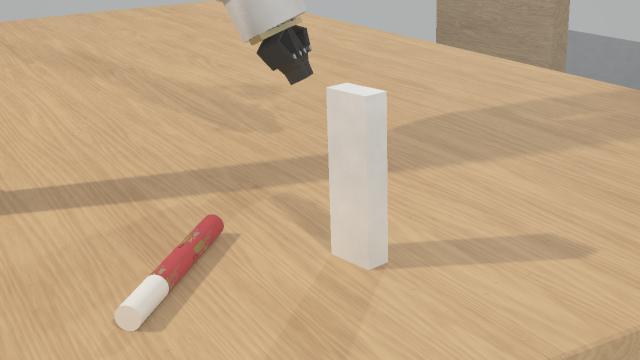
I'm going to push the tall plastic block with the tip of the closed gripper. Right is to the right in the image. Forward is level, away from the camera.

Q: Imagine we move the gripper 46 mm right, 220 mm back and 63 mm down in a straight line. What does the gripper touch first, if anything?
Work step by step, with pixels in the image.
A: Path of the gripper's tip: [302, 79] to [367, 237]
Height above the table: 69 mm to 7 mm
After 208 mm, a finger hits the tall plastic block at [349, 198].
Answer: The tall plastic block
